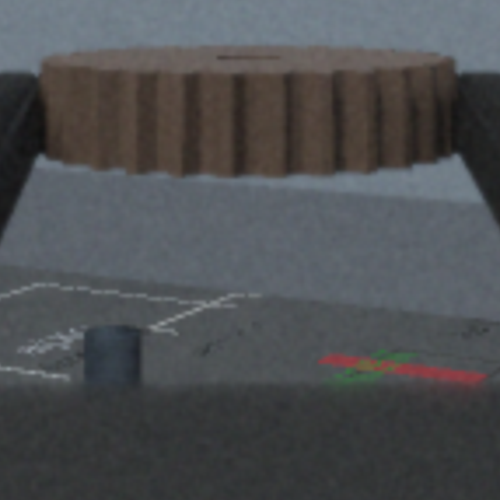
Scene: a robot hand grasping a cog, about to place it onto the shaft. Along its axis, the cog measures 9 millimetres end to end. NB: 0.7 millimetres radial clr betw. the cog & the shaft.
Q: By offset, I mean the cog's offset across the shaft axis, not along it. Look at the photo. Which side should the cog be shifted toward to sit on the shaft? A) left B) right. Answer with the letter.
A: A
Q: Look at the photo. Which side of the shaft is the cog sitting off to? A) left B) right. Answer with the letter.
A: B
